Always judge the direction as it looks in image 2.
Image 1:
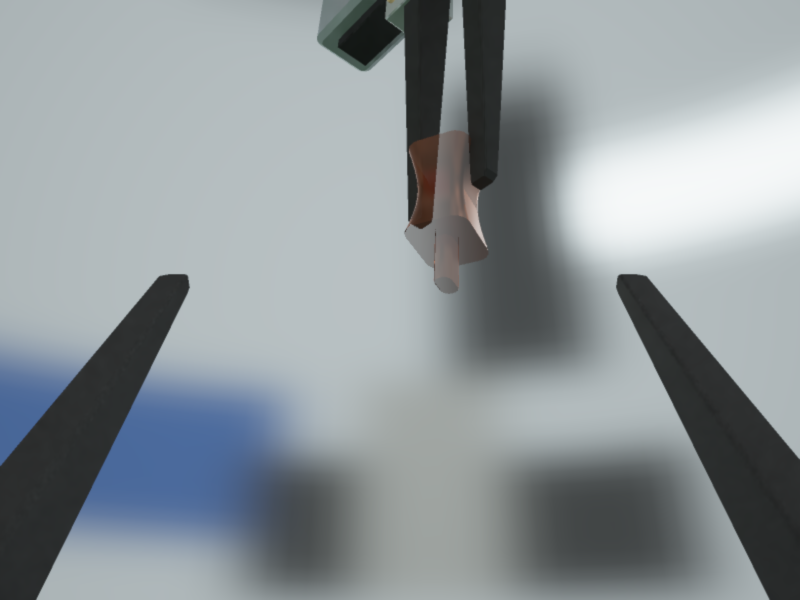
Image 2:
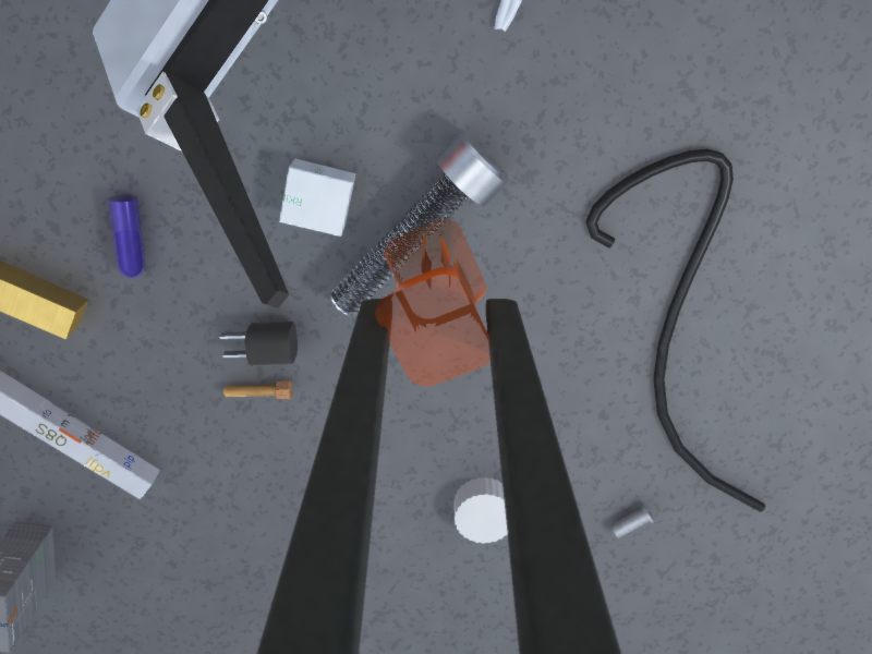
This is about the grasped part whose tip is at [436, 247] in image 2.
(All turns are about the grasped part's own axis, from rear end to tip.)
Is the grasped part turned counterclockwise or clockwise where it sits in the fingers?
counterclockwise
